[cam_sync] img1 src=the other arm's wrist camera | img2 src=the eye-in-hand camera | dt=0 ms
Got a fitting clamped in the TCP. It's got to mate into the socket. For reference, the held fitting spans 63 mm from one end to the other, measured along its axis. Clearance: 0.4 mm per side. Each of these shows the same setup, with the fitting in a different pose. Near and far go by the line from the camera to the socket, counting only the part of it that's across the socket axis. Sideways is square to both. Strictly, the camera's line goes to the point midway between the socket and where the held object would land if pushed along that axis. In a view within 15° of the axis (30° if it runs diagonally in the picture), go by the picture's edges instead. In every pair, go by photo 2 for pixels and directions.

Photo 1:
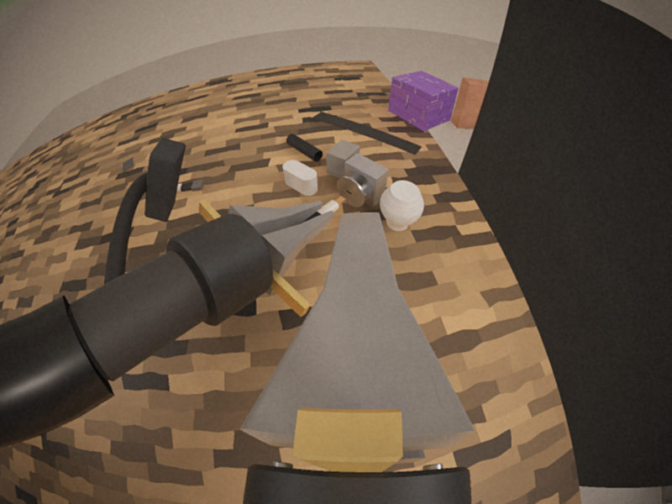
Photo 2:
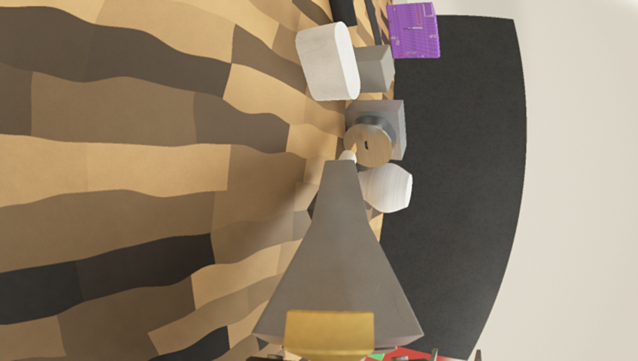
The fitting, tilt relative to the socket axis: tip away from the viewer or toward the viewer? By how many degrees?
Away, 2°
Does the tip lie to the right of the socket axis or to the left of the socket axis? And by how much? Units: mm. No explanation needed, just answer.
Left, 6 mm
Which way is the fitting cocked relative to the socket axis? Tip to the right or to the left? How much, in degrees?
Left, 3°
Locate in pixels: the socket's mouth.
(366, 145)

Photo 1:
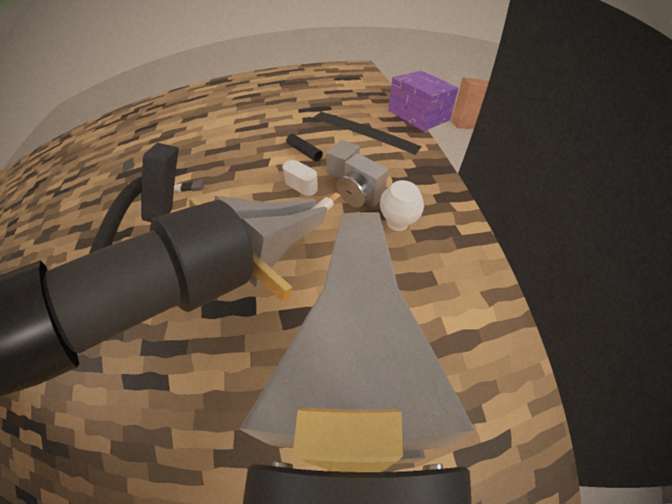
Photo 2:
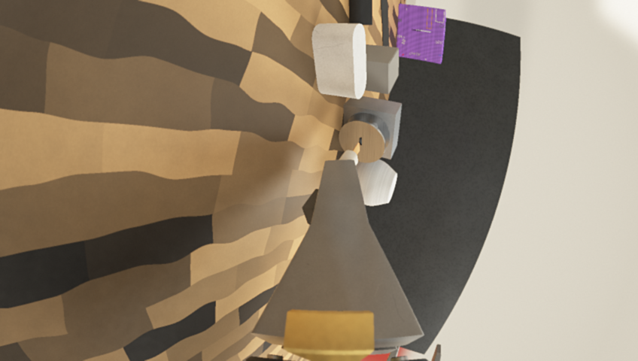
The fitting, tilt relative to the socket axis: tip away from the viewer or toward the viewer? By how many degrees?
0°
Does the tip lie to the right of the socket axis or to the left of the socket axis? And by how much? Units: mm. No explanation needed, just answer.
Right, 1 mm
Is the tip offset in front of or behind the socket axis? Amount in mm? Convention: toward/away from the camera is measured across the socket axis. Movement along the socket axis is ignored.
In front, 5 mm
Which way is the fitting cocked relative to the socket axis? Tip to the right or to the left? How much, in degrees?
0°
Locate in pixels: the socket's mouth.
(360, 141)

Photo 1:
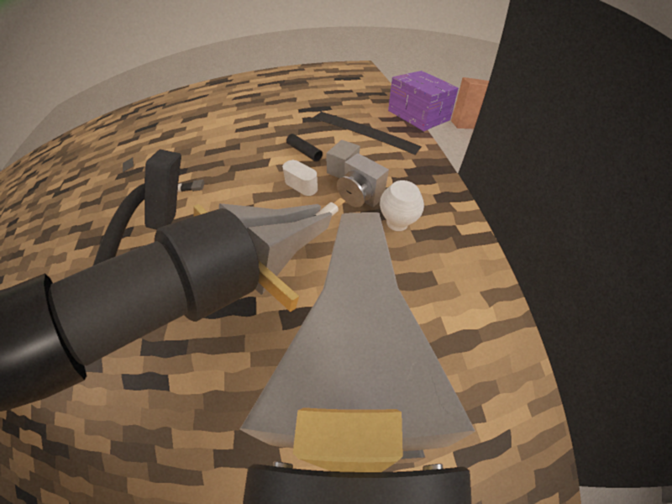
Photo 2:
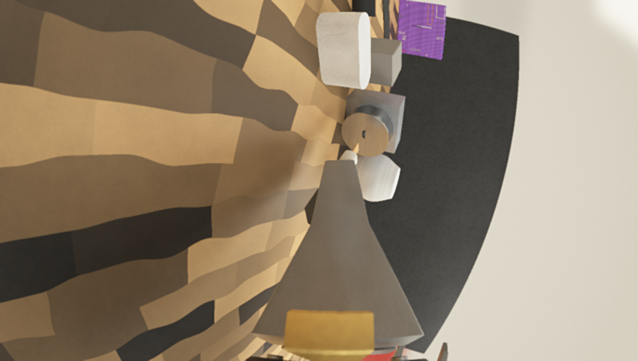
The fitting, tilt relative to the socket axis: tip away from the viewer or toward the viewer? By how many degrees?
Away, 1°
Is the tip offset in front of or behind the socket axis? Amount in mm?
Behind, 2 mm
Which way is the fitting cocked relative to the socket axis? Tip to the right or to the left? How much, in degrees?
Left, 1°
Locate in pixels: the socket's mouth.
(363, 134)
